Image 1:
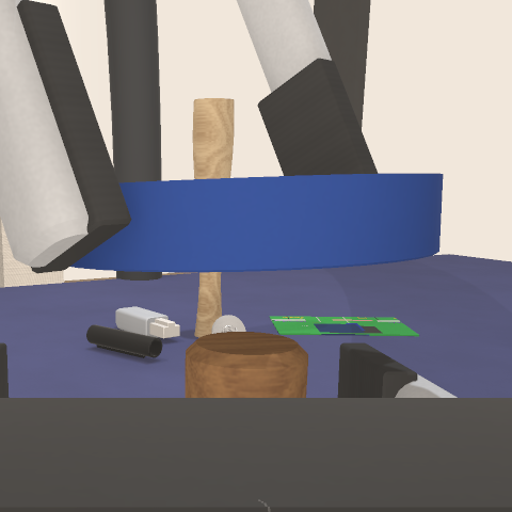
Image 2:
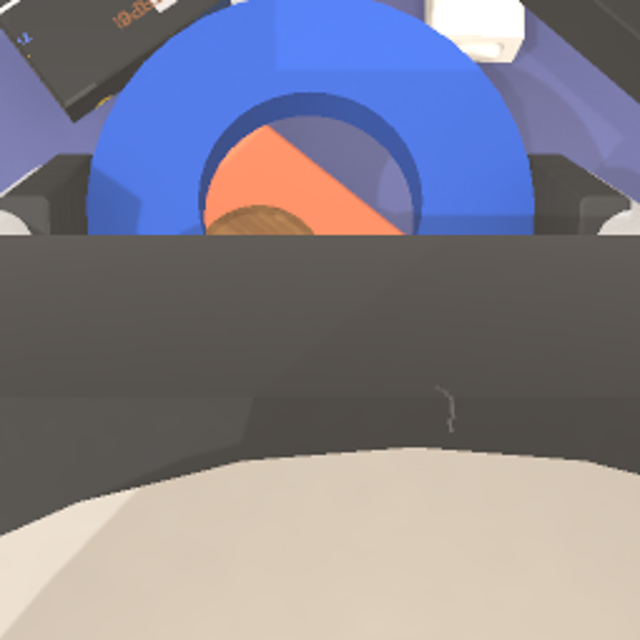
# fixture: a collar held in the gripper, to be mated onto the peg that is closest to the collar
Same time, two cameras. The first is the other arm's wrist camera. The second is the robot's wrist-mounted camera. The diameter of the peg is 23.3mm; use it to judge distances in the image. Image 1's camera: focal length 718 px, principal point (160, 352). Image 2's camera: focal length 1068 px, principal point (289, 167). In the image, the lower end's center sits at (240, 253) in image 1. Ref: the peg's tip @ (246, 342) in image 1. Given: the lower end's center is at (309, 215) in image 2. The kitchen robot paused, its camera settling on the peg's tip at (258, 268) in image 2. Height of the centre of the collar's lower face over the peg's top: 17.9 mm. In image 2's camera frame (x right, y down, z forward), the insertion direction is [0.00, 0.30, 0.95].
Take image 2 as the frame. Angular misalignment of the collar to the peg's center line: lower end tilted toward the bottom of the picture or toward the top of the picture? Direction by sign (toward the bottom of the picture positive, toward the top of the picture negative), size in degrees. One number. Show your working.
Lower end at (309, 215)
10 mm back along its center line: (310, 200)
If it were straight, that would be at (310, 197)
The difference has a component of 3.6 px toward the bottom of the picture
At about 6.64 px/mm, that's 3.6 / 6.64 = 0.5 mm
Its rear end leans asin(0.5 / 10) = 3° that way, so its lower end points toward the top of the picture
Answer: -3
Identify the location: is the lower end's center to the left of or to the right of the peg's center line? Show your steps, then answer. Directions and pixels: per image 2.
Lower end at (309, 215), peg at (258, 268)
Gap along the axis ≈ 17.9 mm
Pushed straight on, it lands at (307, 242)
Its miss has a component of 49.1 px to the right
Scale that way ≈ 5.93 px/mm
Offset = 49.1 / 5.93 = 8.3 mm
Answer: right
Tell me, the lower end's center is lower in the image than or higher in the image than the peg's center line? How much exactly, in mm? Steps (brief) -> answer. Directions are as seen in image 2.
Lower end at (309, 215), peg at (258, 268)
Gap along the axis ≈ 17.9 mm
Pushed straight on, it lands at (307, 242)
Its miss has a component of 25.6 px toward the top of the picture
Scale that way ≈ 5.78 px/mm
Offset = 25.6 / 5.78 = 4.4 mm
Answer: 4.4 mm higher
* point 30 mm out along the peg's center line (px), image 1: (252, 180)
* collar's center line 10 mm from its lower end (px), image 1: (240, 193)
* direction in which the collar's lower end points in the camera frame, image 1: [0.03, 0.98, 0.21]
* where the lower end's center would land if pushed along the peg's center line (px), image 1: (237, 354)
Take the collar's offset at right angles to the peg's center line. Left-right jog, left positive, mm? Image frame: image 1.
-1.6 mm
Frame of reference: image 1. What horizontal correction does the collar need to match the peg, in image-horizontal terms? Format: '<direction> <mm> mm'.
right 1.6 mm
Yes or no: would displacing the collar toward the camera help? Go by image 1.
No
